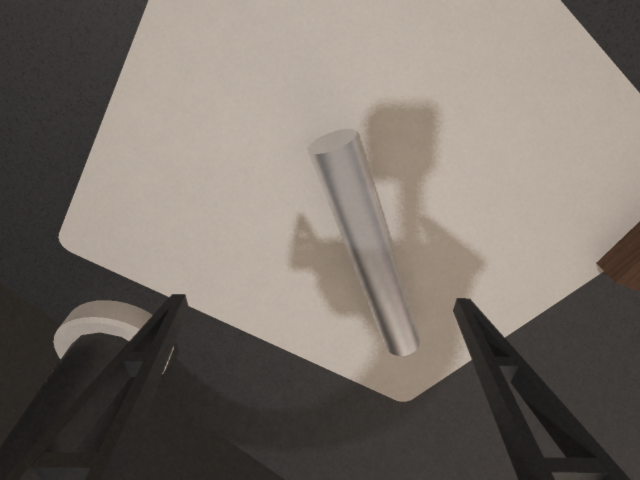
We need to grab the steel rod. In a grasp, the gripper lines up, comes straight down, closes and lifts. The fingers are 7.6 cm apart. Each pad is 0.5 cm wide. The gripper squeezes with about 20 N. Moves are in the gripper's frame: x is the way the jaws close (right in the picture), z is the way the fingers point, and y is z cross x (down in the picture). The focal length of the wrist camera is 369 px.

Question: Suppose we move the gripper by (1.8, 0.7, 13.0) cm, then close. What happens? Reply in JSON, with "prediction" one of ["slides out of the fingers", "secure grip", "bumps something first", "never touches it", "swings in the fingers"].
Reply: {"prediction": "swings in the fingers"}

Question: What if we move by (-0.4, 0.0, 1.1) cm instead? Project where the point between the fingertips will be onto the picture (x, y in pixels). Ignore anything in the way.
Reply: (309, 278)

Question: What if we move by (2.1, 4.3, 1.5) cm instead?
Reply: (373, 356)
